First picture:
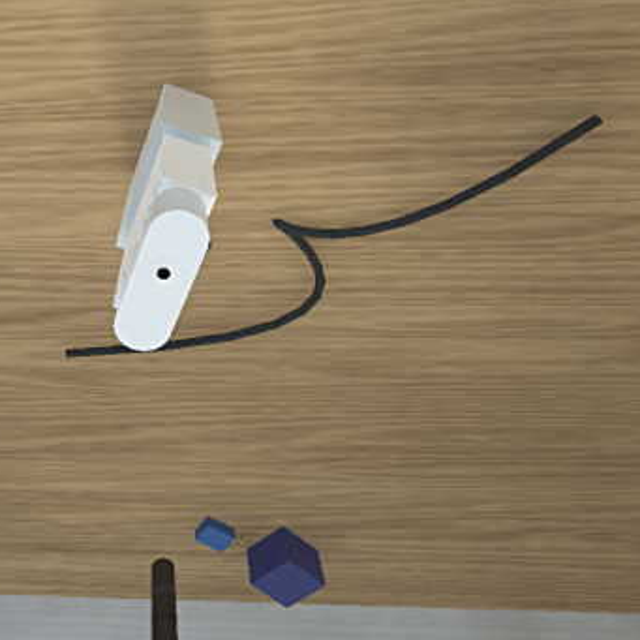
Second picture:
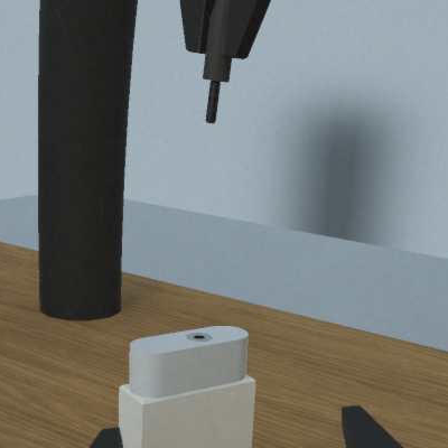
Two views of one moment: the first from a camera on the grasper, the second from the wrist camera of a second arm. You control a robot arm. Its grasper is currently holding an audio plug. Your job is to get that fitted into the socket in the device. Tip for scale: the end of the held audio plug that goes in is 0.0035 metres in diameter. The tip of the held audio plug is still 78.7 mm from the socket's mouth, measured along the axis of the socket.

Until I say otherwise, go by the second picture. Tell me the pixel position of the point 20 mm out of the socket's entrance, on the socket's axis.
(201, 285)

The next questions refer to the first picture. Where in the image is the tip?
(162, 563)

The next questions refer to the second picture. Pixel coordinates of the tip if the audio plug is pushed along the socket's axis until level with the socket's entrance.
(201, 340)

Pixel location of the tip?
(210, 123)

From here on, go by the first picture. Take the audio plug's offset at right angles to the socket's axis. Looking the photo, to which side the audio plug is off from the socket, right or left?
Right

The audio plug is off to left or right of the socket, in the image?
Right

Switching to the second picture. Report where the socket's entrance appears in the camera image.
(199, 337)

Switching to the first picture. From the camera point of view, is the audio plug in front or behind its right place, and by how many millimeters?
Behind, 2.1 mm

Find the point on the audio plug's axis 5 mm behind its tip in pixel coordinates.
(163, 598)

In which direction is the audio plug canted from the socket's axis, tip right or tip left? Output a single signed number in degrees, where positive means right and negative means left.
-3

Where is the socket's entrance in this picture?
(163, 273)

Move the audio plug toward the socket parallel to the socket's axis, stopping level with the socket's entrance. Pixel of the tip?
(172, 280)

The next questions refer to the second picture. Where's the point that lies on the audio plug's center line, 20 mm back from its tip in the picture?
(218, 61)
